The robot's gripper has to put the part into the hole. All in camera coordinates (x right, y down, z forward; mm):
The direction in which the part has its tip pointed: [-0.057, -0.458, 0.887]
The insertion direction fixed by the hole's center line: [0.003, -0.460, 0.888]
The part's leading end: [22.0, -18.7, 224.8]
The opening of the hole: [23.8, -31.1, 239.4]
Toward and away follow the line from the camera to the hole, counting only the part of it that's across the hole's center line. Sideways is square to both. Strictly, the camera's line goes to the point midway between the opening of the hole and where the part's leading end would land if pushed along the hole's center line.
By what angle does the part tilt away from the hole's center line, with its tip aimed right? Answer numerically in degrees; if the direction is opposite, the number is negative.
-3
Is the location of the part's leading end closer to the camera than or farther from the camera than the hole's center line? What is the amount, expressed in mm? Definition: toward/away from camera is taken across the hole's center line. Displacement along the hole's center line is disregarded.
3.8 mm farther
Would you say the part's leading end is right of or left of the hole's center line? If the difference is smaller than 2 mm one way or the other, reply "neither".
Left
